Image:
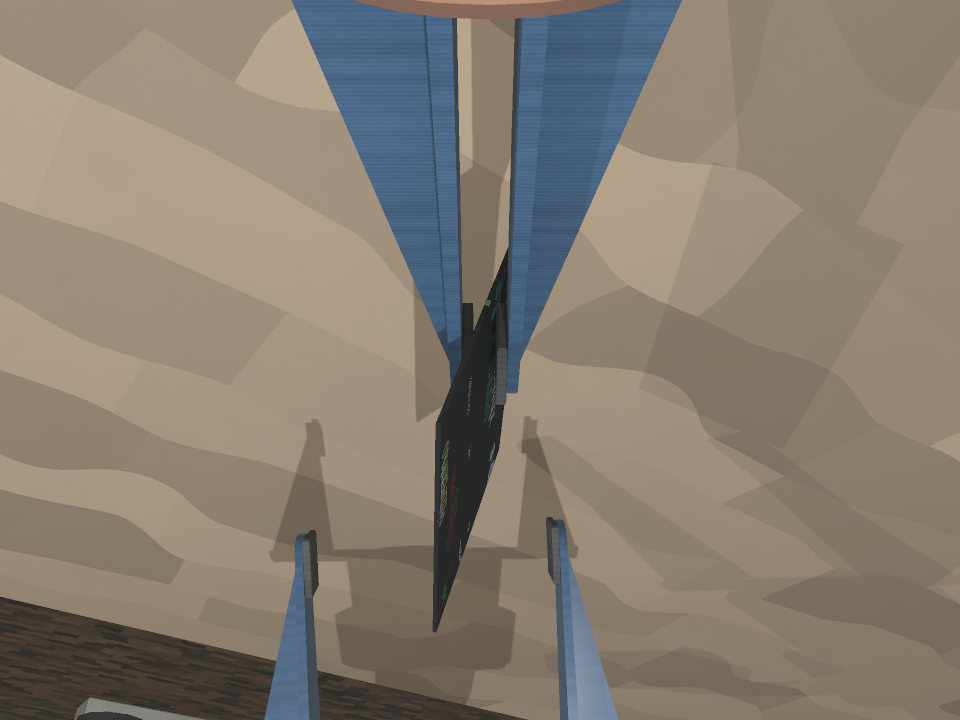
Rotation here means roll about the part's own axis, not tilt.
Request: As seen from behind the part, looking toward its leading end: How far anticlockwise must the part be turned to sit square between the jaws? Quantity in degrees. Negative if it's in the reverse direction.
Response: 17
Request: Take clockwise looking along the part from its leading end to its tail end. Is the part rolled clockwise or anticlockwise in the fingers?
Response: Anticlockwise
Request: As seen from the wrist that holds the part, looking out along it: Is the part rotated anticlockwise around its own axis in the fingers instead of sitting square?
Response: No
